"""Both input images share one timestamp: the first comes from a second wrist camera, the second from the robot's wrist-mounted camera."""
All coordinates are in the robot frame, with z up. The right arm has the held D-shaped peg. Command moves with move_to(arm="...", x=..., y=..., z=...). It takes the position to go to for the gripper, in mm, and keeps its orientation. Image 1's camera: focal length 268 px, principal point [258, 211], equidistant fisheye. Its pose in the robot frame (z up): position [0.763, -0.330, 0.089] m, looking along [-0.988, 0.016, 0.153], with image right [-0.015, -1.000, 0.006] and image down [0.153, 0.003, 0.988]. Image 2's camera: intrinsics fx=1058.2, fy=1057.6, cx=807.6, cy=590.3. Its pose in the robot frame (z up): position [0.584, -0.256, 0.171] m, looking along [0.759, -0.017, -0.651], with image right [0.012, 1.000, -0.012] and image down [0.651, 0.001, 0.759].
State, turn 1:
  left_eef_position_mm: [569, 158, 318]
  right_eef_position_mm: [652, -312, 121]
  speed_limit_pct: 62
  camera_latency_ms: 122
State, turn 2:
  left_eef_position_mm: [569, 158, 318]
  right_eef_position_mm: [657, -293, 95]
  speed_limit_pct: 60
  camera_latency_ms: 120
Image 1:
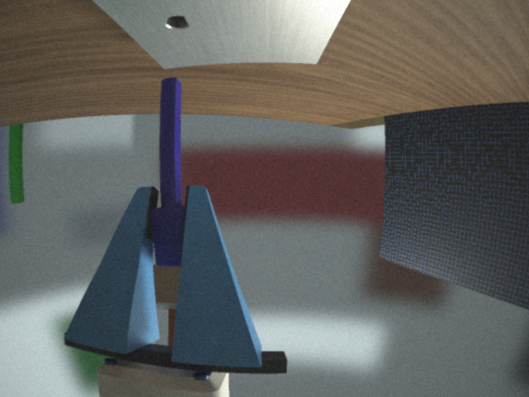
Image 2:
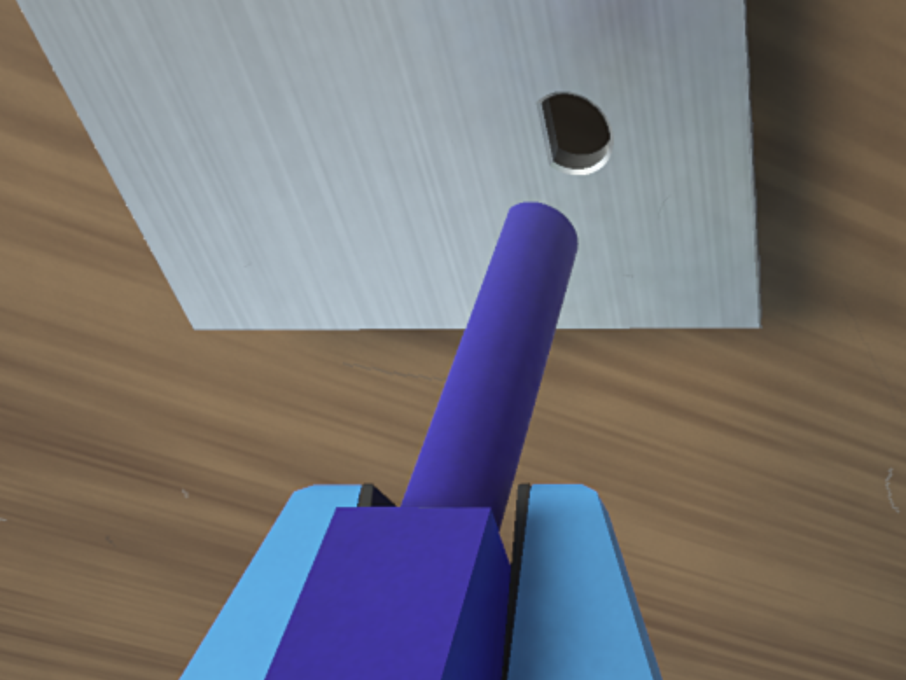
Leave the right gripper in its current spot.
move_to(arm="right", x=657, y=-293, z=95)
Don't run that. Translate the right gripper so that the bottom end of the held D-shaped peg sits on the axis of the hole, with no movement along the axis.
move_to(arm="right", x=658, y=-294, z=95)
